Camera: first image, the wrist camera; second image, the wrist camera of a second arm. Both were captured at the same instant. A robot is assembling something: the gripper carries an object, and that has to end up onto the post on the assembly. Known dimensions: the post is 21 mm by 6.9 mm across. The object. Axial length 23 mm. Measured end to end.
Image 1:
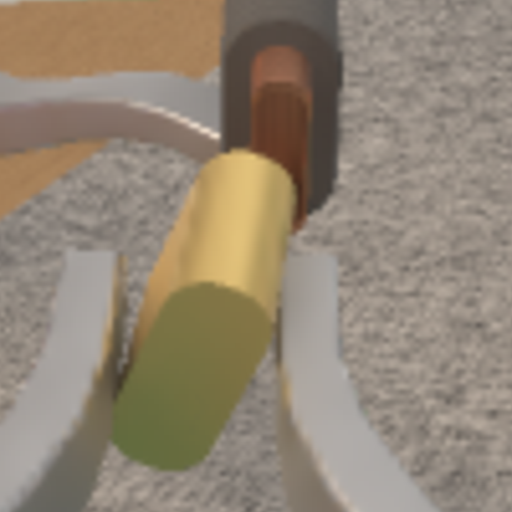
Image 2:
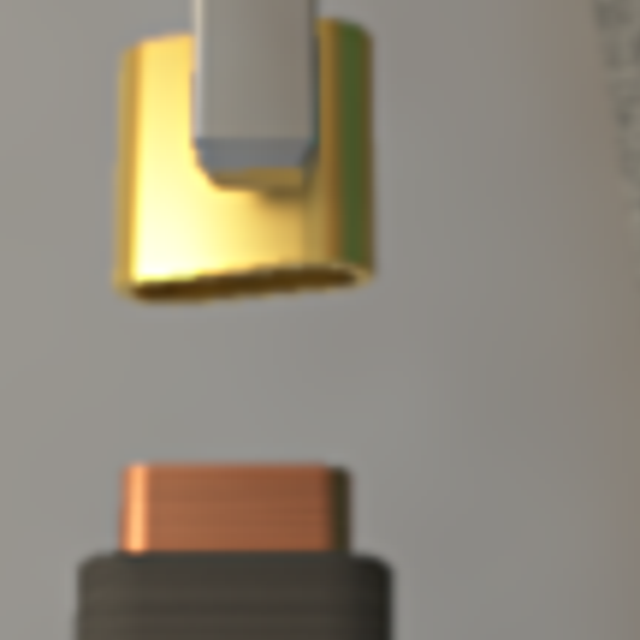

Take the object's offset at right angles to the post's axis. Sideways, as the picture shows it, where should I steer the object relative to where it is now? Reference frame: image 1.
Further right

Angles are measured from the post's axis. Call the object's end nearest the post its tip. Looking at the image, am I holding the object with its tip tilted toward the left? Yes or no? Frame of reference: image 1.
No

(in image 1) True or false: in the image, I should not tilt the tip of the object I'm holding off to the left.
False

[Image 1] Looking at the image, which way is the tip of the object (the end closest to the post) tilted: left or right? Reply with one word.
right

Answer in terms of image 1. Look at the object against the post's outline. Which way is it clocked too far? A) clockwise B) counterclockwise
A

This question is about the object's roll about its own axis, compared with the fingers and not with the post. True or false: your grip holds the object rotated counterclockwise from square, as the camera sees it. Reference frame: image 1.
False

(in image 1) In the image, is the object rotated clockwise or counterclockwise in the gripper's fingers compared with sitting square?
clockwise

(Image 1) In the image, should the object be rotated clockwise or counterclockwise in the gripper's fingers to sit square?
counterclockwise
